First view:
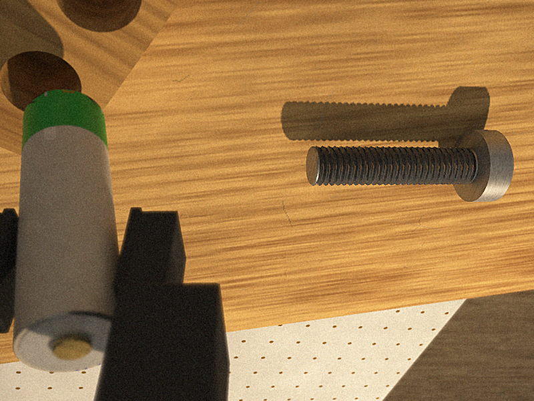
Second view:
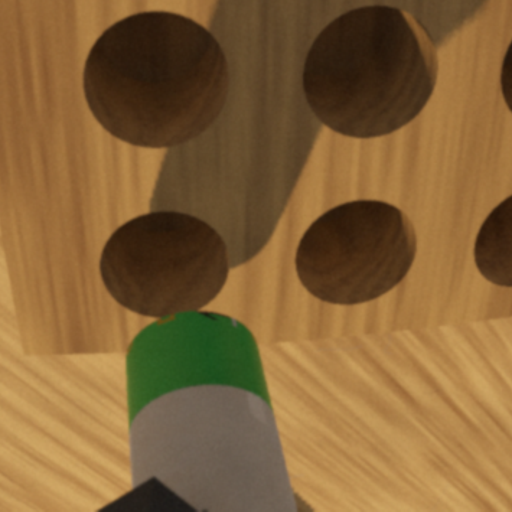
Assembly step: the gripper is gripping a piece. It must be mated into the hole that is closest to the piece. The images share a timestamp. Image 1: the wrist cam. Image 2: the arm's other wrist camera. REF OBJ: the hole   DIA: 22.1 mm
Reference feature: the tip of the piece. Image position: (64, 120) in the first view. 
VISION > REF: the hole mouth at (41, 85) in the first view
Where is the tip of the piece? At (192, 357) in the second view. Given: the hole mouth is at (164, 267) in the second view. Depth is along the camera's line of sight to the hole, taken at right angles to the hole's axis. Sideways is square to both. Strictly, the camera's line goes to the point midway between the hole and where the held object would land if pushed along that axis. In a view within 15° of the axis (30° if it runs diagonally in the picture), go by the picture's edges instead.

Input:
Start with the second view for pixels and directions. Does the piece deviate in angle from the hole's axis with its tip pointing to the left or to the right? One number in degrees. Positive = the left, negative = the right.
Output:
1
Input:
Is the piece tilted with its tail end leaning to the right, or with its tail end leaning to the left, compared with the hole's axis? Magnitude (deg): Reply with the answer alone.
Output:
Right, 1°
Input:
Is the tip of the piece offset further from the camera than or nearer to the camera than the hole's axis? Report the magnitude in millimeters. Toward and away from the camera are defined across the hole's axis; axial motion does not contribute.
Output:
Further, 7 mm
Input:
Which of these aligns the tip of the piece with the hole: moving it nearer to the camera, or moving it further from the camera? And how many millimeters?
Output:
Nearer, 7 mm
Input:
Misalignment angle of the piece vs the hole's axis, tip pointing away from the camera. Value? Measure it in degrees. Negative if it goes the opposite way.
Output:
-5
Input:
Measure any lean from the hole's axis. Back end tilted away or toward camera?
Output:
away
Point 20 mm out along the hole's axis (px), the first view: (33, 127)
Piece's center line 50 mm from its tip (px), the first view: (69, 264)
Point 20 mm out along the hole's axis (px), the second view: (169, 342)
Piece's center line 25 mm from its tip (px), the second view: (210, 487)
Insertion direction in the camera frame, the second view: [-0.11, -0.40, 0.91]
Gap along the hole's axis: 16 mm
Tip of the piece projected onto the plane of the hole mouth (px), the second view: (186, 297)
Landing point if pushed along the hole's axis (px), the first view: (68, 87)
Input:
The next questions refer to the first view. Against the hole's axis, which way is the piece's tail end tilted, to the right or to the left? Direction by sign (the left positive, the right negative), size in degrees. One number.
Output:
-5
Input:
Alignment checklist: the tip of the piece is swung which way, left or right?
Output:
left
